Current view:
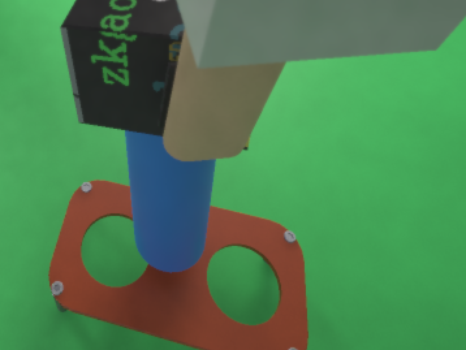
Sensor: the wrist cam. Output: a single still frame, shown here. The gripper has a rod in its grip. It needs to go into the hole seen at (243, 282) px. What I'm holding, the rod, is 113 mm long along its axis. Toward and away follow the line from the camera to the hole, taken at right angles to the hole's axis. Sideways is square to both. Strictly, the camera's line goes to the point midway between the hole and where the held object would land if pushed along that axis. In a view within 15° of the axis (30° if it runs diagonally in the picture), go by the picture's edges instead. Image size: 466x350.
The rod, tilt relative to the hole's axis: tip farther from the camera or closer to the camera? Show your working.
Tip at (169, 235)
50 mm back along its center line: (170, 157)
If it were straight, that would be at (188, 179)
The difference has a component of 8.7 px farther from the camera
At about 3.01 px/mm, that's 8.7 / 3.01 = 2.9 mm
Its rear end leans asin(2.9 / 50) = 3° that way, so its tip points closer to the camera
Final answer: Closer

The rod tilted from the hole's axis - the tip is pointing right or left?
Right
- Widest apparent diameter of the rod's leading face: 72 px
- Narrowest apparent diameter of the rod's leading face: 67 px
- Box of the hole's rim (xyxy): [207, 244, 281, 324]
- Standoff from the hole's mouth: 9.7 mm
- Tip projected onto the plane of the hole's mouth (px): (166, 243)
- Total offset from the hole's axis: 30.9 mm
